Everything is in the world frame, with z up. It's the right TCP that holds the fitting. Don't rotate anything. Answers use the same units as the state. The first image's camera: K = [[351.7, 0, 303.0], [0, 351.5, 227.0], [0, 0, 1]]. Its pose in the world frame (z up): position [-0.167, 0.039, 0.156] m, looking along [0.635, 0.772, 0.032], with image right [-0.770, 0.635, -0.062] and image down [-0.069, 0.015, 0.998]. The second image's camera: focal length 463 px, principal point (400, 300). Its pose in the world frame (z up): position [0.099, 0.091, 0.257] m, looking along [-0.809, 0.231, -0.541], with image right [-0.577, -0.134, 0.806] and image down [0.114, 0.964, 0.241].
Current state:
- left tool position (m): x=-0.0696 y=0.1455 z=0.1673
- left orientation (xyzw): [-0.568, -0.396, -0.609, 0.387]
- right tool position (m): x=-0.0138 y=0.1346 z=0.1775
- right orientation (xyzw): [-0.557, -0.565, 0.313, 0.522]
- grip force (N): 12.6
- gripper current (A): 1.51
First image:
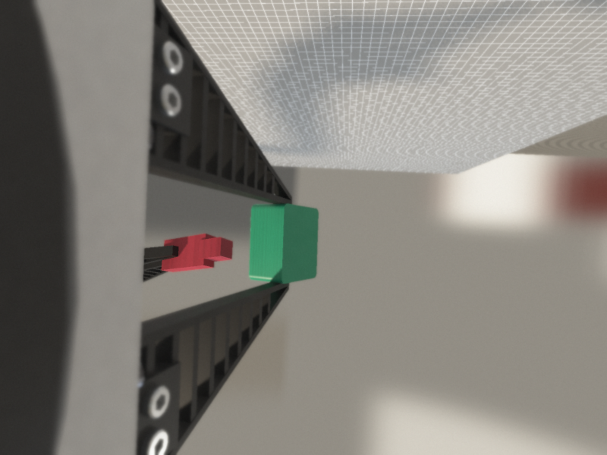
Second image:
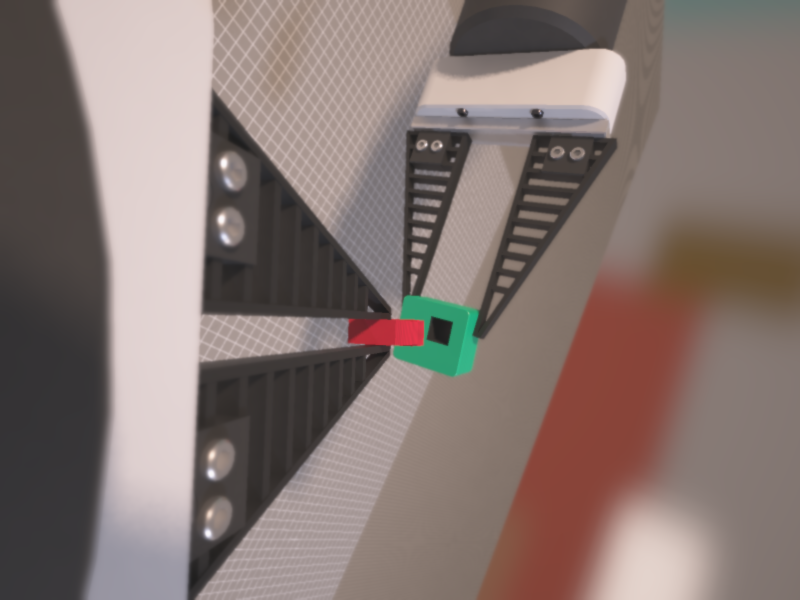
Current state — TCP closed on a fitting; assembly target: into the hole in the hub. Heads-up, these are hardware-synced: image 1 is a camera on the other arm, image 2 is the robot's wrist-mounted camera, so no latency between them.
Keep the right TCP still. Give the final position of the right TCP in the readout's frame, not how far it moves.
x=-0.0138 y=0.1346 z=0.1775

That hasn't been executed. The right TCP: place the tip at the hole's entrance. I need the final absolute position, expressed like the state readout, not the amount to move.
x=-0.0355 y=0.1380 z=0.1767
